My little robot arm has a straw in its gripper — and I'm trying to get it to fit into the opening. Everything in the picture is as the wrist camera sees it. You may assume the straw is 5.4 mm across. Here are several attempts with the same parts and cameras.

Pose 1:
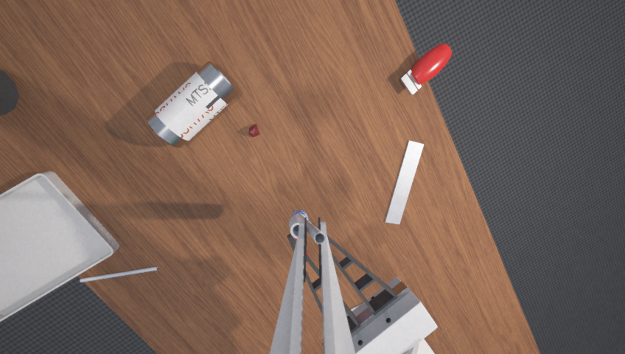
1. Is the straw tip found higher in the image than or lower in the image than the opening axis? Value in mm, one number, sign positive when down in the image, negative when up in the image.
-13.6
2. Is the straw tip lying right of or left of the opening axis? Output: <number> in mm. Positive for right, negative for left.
0.5
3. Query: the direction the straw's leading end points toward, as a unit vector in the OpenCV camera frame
[-0.14, 0.04, 0.99]

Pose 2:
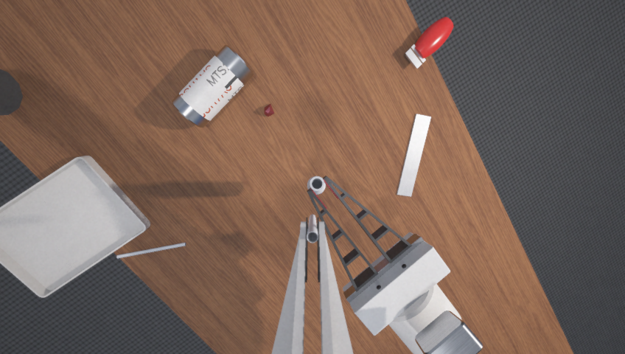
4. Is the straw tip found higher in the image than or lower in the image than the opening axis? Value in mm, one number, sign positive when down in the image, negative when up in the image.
30.2
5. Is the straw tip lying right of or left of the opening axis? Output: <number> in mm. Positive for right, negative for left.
-4.6
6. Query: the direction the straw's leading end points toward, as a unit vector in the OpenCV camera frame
[0.00, 0.06, 1.00]

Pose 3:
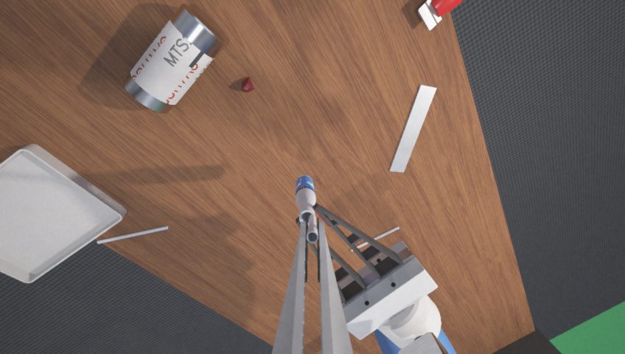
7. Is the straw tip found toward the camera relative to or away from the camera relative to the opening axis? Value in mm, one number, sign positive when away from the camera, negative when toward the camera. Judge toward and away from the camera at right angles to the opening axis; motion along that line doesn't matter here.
-0.1
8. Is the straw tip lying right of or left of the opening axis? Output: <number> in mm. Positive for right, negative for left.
4.5
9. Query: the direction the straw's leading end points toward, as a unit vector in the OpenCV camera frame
[0.00, 0.06, 1.00]

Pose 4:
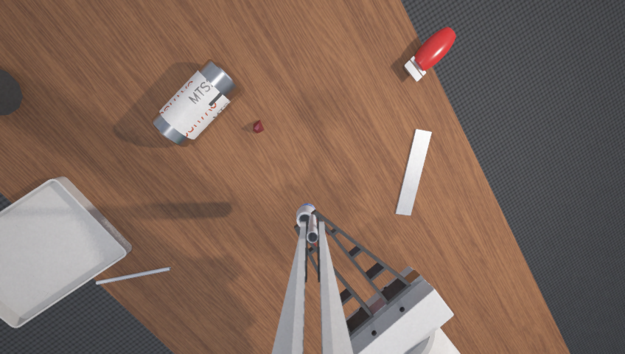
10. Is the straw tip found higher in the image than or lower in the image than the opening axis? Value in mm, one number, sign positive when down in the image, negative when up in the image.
-2.6
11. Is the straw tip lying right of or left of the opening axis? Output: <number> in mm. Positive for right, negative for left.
6.7
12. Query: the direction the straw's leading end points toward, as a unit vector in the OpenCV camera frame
[0.00, 0.06, 1.00]

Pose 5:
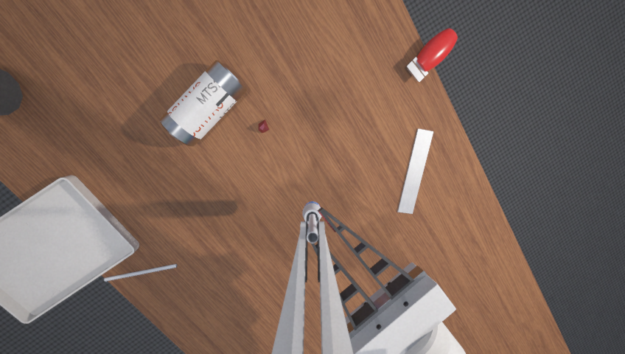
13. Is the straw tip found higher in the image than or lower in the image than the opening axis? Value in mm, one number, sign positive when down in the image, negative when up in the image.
-1.5
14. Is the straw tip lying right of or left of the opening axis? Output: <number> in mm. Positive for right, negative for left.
0.1
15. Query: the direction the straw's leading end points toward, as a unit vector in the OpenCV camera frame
[0.00, 0.05, 1.00]

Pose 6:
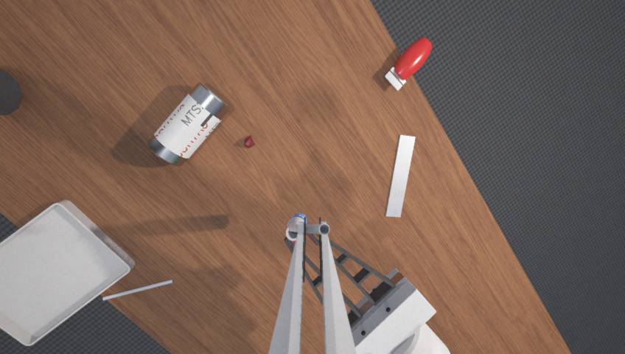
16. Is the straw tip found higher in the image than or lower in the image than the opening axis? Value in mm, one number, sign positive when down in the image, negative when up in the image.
-8.0
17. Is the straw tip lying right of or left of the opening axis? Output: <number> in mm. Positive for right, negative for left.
0.4
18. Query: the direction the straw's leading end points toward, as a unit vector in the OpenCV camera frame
[-0.22, 0.18, 0.96]

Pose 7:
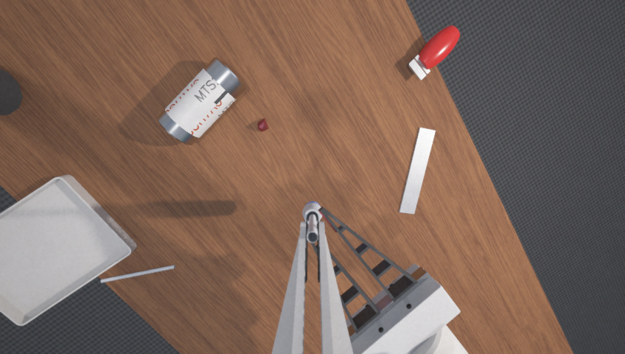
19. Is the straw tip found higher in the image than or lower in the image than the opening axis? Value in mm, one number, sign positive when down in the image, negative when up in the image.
0.0
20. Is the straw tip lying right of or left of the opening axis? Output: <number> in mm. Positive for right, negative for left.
0.0
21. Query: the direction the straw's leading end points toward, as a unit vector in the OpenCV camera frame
[0.00, 0.06, 1.00]
